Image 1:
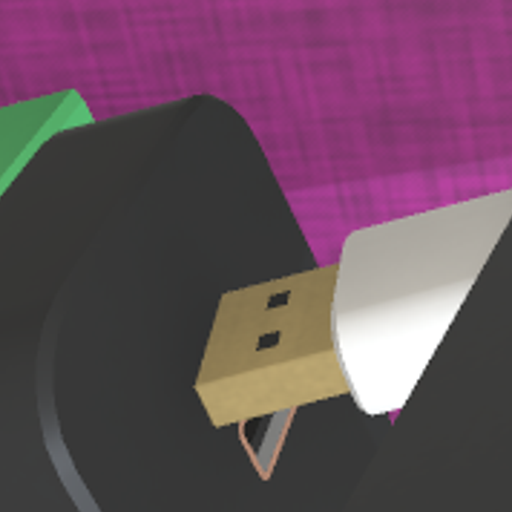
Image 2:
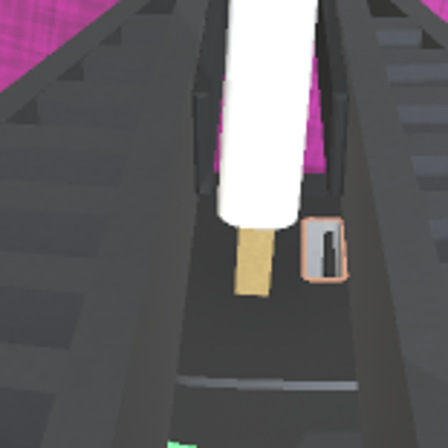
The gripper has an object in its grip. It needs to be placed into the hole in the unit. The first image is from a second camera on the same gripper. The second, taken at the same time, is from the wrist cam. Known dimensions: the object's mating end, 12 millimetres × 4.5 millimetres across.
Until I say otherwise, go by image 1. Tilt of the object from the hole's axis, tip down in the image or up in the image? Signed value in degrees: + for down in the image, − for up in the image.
2
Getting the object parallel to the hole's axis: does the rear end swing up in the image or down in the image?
Down
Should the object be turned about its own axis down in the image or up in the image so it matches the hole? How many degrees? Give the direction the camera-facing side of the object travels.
1° up
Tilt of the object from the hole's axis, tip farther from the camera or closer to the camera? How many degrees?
8° closer
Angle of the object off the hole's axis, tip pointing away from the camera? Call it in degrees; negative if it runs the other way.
-8
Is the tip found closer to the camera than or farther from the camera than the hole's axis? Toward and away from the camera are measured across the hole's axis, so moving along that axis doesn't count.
Closer
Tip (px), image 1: (217, 358)
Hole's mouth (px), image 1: (273, 401)
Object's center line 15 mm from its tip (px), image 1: (391, 312)
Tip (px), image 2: (252, 270)
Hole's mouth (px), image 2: (323, 248)
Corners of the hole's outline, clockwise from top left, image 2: (306, 220), (340, 220), (343, 278), (306, 277)
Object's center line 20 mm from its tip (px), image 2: (262, 145)
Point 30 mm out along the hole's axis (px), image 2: (333, 72)
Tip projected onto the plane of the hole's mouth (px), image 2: (252, 275)
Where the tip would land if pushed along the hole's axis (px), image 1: (206, 361)
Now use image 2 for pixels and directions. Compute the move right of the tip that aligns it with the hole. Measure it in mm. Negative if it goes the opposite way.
9.9
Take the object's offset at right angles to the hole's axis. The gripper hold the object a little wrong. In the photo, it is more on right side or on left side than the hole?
Left side
